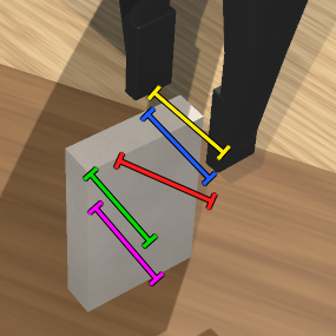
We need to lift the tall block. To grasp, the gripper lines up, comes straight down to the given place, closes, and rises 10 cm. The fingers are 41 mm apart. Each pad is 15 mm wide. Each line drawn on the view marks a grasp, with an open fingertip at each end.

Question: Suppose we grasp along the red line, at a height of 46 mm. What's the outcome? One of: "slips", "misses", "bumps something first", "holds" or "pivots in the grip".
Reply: holds
